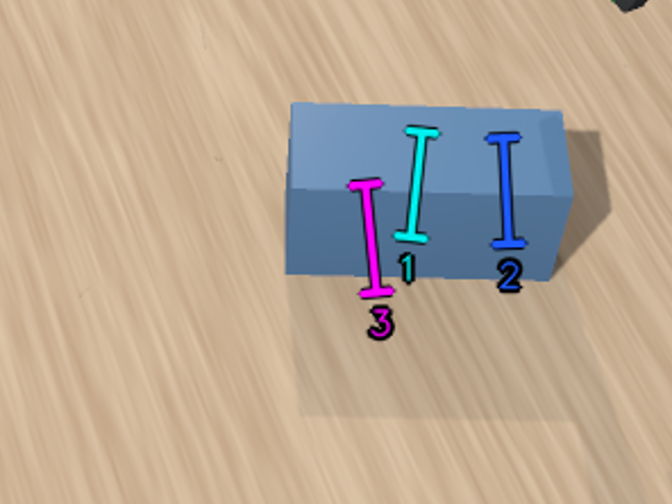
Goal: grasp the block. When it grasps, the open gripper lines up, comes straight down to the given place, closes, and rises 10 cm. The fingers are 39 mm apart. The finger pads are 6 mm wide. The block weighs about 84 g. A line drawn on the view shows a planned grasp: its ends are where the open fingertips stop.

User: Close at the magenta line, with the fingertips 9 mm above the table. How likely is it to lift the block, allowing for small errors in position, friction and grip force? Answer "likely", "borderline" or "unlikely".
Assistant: unlikely
